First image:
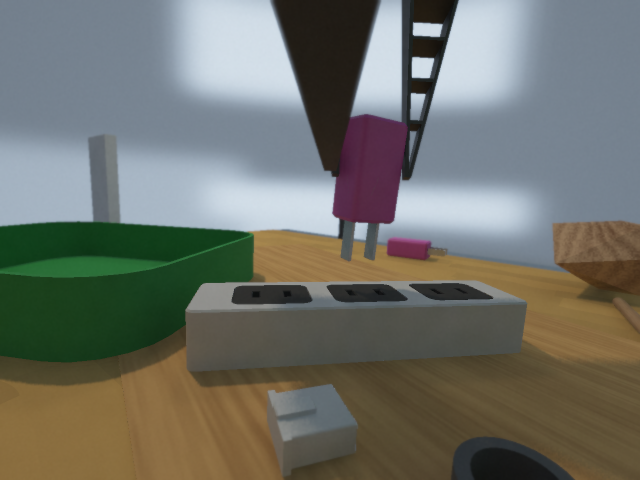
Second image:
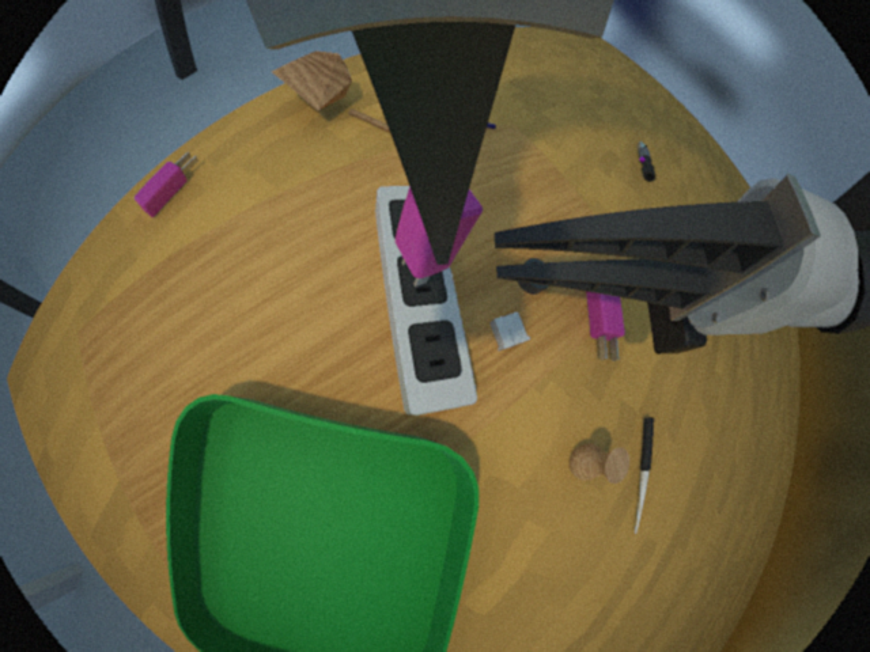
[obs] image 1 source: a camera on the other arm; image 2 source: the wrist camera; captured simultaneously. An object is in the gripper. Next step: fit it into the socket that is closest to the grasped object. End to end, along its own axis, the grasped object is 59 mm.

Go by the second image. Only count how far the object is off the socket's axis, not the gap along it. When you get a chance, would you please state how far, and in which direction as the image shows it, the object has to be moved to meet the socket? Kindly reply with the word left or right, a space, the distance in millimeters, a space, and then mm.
right 4.9 mm

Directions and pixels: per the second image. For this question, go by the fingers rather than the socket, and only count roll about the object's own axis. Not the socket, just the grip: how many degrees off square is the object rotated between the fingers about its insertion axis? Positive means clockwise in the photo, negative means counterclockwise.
-28.1°

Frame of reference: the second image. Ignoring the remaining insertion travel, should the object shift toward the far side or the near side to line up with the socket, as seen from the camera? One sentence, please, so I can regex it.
It should shift toward the far side.

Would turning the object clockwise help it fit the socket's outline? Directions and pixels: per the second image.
Yes.

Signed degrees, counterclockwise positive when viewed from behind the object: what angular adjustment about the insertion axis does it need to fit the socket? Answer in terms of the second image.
-18.3

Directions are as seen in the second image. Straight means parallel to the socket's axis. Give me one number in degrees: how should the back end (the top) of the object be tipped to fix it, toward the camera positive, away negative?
+3.9°

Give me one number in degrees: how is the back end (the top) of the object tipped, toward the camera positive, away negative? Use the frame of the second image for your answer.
-3.9°

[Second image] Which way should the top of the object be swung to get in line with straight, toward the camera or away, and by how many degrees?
Toward the camera, 3.9°
